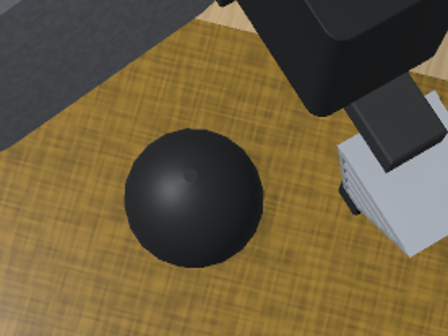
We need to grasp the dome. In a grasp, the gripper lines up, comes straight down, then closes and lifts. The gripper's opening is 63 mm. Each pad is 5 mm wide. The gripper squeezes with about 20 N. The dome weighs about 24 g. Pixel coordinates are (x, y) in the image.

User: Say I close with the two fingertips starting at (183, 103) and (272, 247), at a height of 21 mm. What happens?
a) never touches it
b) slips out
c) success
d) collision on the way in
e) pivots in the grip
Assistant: b
